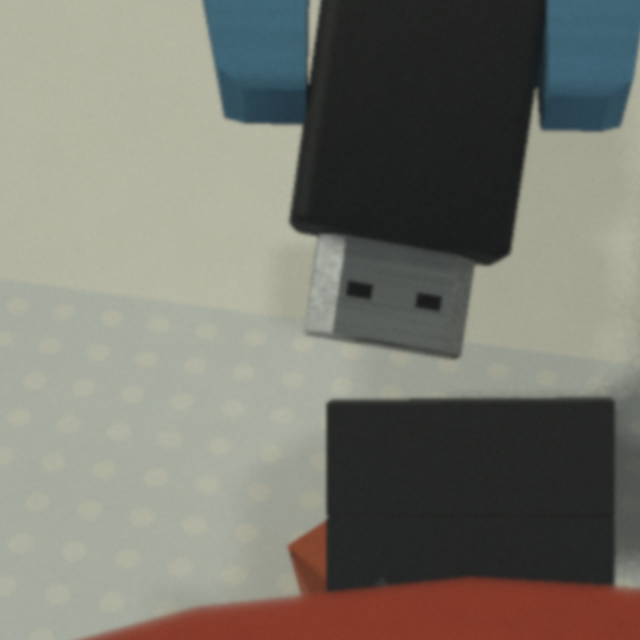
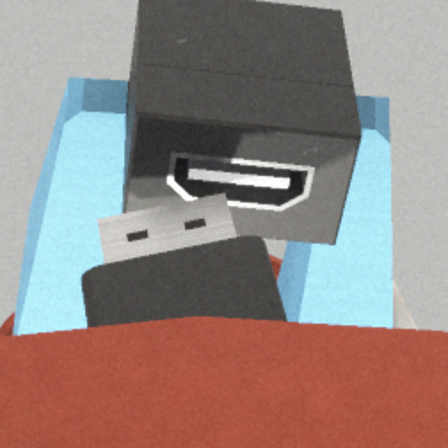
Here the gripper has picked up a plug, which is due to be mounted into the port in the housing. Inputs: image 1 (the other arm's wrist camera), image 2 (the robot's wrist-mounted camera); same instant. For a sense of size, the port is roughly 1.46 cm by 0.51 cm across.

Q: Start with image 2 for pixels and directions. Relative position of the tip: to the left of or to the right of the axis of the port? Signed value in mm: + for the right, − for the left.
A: -8.3
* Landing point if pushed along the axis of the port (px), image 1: (383, 404)
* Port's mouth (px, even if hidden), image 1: (475, 406)
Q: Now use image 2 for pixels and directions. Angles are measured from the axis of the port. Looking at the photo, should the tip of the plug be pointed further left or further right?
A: It should be pointed further right.
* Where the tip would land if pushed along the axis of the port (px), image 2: (164, 192)
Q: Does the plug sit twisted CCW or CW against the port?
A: It sits twisted 15.5° CCW.
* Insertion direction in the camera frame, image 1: [0.00, 1.00, 0.01]
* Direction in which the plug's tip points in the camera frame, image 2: [-0.16, -0.69, 0.70]
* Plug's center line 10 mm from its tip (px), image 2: (177, 281)
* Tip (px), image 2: (163, 220)
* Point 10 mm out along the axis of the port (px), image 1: (475, 294)
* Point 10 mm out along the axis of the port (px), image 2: (242, 238)
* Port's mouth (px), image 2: (239, 182)
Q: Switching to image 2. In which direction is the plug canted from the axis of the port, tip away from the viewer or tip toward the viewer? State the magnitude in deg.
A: Toward, 3.1°
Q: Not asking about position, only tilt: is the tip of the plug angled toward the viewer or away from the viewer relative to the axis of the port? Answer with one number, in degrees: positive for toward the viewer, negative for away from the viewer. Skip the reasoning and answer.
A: 3.1
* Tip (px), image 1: (383, 346)
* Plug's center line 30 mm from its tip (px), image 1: (433, 6)
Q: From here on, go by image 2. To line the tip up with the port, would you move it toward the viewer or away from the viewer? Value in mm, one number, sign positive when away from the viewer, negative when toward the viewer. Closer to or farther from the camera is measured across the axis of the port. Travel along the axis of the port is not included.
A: -1.1
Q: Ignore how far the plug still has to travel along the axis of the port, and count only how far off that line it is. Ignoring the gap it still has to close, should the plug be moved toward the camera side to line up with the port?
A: Yes
